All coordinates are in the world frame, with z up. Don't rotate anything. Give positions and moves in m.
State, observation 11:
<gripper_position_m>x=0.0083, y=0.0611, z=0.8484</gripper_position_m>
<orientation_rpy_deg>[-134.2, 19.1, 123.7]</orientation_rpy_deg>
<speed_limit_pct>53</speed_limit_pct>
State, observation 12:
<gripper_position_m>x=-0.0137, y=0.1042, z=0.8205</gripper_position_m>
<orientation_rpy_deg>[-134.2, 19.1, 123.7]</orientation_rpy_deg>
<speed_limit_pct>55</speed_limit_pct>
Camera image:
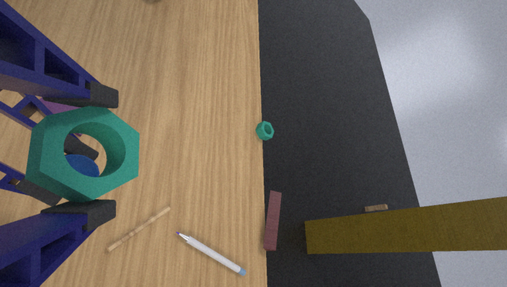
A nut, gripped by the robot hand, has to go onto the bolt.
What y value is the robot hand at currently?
0.1042
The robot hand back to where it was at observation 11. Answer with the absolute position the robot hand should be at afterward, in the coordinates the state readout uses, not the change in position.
x=0.0083, y=0.0611, z=0.8484
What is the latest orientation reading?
[-134.2, 19.1, 123.7]
